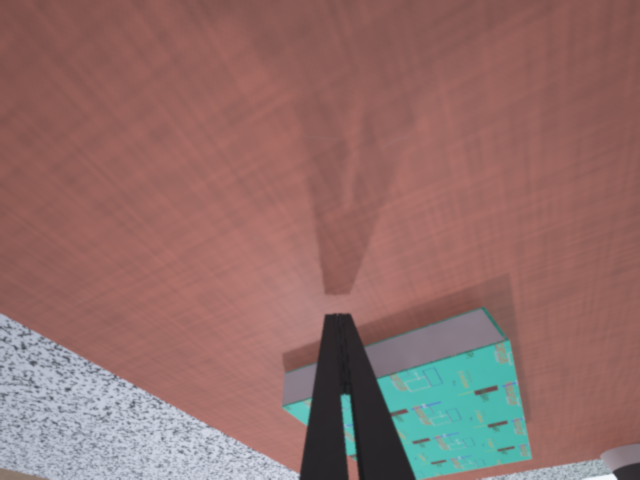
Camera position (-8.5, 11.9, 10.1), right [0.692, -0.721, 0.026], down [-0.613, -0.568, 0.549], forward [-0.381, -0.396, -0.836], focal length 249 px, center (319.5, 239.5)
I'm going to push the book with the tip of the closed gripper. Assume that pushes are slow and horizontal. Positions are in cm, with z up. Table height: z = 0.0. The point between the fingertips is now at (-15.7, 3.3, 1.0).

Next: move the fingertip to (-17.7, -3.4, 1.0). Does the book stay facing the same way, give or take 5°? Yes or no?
Yes

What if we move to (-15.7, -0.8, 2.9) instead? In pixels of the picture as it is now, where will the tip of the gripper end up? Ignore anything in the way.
(391, 377)
